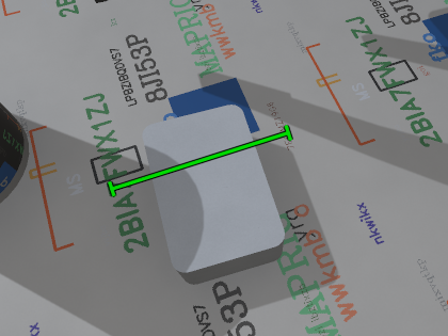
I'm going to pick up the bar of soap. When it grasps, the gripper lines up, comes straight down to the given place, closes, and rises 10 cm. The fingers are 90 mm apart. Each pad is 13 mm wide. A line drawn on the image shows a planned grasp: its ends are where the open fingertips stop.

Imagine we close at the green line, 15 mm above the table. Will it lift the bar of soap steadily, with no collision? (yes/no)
yes
